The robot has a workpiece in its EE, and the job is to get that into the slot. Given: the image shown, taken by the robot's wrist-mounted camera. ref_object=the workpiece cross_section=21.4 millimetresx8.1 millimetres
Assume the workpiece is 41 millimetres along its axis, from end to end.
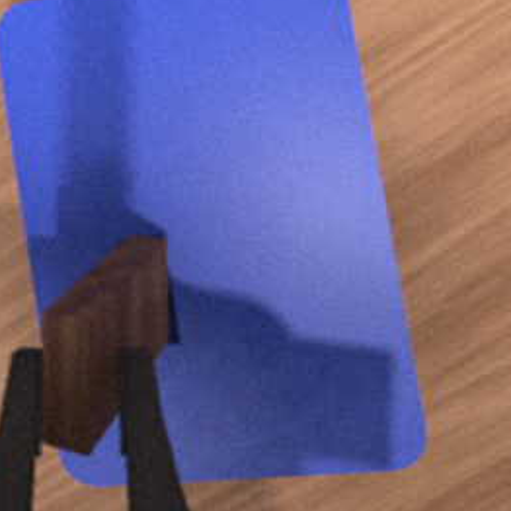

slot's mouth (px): (149, 291)
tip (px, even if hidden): (150, 286)
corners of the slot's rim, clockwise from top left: (118, 239), (163, 234), (181, 344), (135, 348)
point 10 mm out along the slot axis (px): (144, 310)
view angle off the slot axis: 22.1°
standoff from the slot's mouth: 1.3 mm
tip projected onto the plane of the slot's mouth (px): (151, 284)
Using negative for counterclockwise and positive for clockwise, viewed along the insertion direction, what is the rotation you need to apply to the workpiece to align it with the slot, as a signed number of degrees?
-9.8°
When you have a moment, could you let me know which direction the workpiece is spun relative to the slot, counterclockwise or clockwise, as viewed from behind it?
Clockwise
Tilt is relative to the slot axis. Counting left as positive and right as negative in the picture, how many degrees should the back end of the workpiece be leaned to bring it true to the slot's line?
-12.7°
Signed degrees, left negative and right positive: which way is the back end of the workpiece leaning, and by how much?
-12.7°
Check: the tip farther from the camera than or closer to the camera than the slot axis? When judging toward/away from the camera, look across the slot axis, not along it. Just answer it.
closer
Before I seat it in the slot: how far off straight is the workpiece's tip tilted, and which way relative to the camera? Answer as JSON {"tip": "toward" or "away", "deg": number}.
{"tip": "toward", "deg": 5.3}
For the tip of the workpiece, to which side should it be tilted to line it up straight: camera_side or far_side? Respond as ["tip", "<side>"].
["tip", "far_side"]
